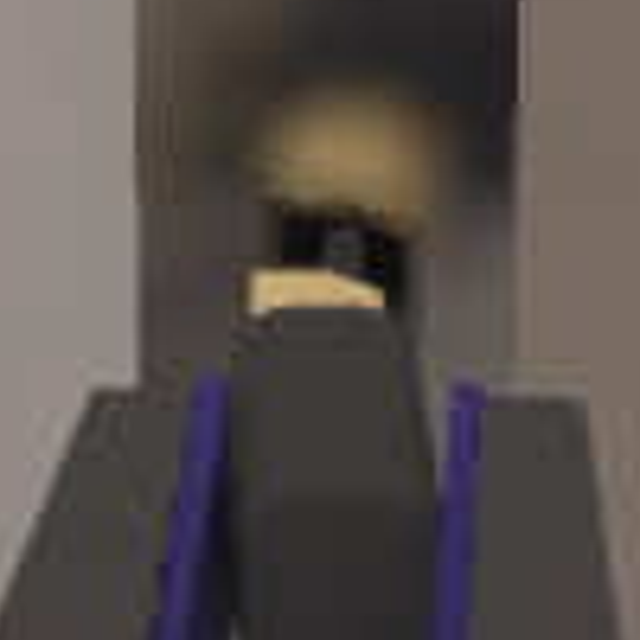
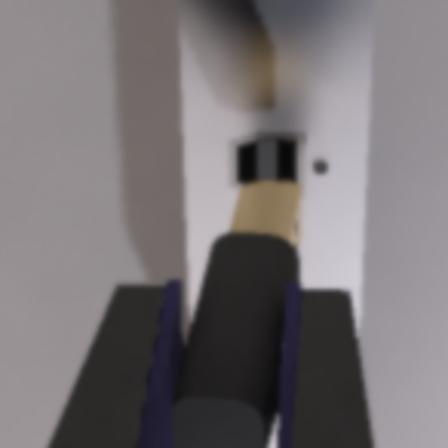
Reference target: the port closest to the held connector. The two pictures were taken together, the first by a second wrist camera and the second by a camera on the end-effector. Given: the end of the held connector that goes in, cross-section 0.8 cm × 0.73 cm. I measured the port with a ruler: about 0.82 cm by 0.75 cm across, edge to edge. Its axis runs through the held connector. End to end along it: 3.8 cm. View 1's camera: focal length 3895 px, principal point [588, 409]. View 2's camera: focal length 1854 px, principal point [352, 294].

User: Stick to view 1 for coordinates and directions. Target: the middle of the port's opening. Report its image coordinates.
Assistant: [342, 282]
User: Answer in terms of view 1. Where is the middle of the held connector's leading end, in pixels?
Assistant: [316, 336]
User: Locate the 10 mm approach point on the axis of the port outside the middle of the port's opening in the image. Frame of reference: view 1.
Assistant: [331, 341]
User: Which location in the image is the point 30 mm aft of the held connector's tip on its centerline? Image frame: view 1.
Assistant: [336, 543]
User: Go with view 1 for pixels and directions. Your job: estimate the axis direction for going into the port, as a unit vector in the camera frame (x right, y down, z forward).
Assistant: [0.00, -0.37, 0.93]
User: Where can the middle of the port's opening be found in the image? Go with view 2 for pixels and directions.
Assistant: [266, 164]
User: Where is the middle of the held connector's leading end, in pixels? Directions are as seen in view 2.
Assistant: [271, 206]
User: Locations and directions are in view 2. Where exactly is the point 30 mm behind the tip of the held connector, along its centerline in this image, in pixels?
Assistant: [230, 383]
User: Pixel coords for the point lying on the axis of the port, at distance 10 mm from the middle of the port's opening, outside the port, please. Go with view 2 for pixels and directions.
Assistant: [262, 216]
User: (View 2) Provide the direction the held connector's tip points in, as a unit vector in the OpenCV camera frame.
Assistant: [0.11, -0.66, 0.74]
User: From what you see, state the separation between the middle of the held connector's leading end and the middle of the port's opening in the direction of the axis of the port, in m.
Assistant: 0.0084 m
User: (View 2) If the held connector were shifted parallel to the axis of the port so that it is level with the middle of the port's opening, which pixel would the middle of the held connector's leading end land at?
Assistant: [274, 163]
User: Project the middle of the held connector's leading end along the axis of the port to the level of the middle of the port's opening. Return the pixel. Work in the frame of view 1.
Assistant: [325, 287]
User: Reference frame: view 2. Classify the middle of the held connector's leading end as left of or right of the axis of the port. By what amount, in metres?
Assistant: Right, 0.0009 m
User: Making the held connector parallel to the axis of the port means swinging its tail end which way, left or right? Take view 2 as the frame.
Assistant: Right
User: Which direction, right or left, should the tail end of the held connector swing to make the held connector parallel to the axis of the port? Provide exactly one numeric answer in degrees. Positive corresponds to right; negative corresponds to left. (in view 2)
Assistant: +6
